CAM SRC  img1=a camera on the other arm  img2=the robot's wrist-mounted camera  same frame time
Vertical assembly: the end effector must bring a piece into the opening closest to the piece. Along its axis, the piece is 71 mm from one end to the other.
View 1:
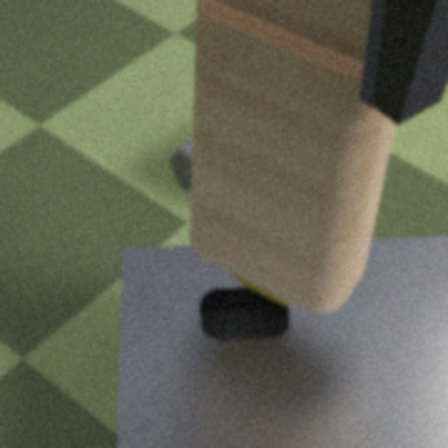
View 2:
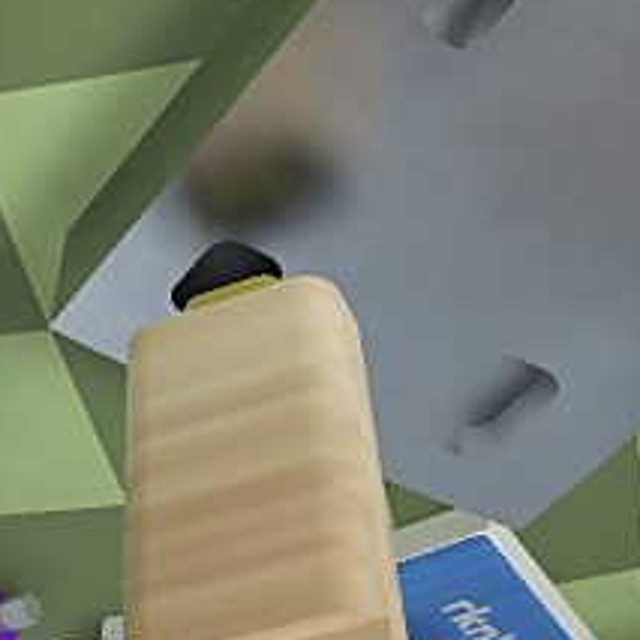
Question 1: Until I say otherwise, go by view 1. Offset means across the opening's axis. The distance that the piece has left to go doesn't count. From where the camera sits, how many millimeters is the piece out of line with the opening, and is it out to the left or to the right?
4.1 mm, to the right

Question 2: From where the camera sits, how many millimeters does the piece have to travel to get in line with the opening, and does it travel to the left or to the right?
4.1 mm, to the left

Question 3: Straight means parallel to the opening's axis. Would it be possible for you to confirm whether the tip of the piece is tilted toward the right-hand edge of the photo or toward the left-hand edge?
It is tilted toward the left-hand edge.

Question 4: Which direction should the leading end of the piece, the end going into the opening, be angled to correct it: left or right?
right

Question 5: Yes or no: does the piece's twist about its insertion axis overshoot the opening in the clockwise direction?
Yes

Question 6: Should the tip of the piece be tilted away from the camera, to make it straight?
No

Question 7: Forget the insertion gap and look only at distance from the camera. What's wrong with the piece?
Too far from the camera.

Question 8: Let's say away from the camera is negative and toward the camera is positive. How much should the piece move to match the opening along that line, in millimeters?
+0.9 mm
